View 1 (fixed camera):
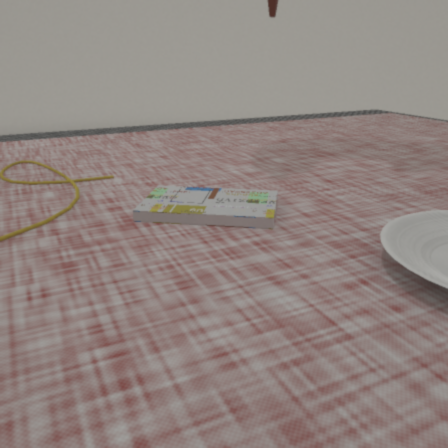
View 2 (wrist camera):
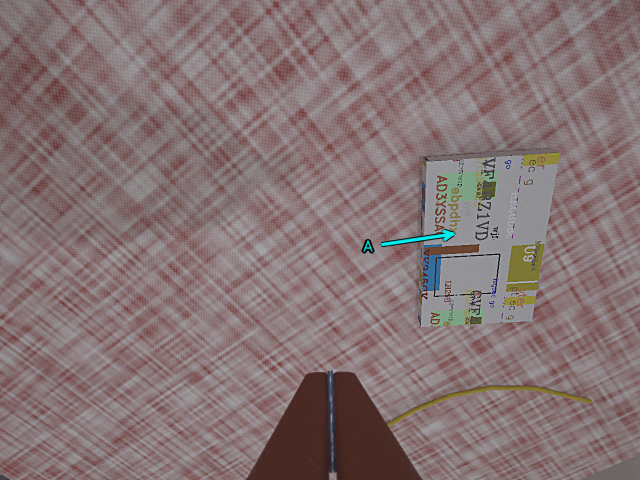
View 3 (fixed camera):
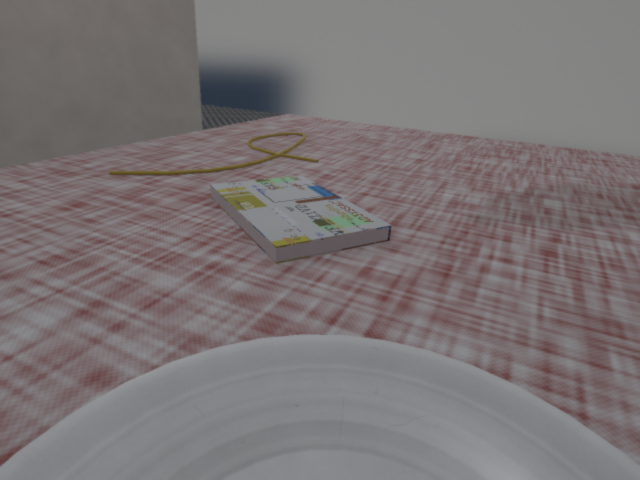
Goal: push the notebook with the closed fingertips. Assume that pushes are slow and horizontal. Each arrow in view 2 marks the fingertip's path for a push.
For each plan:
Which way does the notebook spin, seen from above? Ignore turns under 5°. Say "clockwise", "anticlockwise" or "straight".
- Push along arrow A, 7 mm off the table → clockwise
